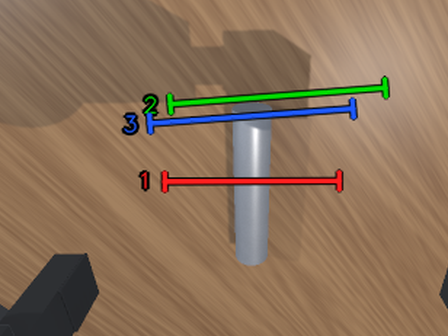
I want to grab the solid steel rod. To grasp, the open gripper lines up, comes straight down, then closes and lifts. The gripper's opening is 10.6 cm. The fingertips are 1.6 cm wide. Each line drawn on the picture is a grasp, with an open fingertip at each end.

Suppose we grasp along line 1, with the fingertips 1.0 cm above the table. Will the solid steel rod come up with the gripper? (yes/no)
yes
